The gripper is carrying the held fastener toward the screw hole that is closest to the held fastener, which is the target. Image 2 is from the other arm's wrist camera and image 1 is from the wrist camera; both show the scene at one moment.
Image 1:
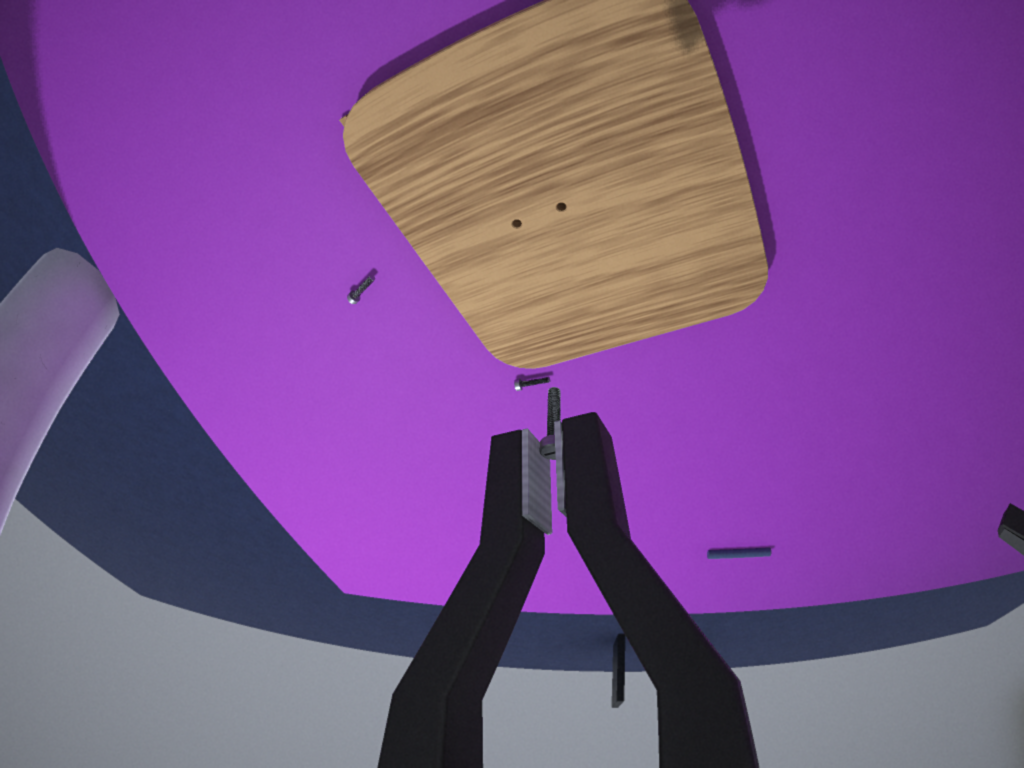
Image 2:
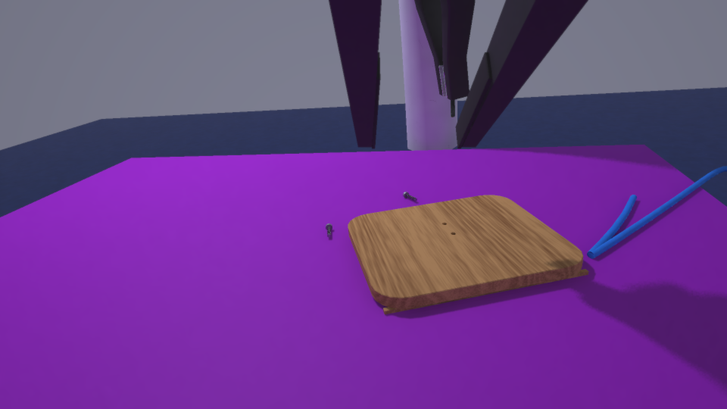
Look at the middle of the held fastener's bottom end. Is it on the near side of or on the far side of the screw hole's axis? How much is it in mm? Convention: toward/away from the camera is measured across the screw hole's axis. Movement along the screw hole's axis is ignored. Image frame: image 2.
near side, 0.1 mm
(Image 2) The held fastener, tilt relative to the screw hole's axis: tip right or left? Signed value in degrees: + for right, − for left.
0
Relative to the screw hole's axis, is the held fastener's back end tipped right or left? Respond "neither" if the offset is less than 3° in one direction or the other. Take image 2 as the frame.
neither
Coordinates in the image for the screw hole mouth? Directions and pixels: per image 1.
(561, 207)
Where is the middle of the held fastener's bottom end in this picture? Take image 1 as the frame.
(554, 390)
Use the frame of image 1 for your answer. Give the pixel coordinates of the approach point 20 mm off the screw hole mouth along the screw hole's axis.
(560, 237)
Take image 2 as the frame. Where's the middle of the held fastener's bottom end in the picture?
(452, 116)
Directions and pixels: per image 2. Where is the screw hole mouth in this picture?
(453, 233)
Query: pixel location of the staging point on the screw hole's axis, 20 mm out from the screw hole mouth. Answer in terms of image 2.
(453, 207)
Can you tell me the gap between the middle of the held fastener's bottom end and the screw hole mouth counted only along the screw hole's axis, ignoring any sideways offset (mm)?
83.9 mm
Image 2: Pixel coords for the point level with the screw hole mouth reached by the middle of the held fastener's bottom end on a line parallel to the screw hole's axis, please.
(453, 233)
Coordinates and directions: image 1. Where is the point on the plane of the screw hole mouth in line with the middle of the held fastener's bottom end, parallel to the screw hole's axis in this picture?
(561, 207)
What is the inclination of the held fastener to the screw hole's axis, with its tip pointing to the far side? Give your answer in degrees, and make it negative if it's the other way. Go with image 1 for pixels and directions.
0
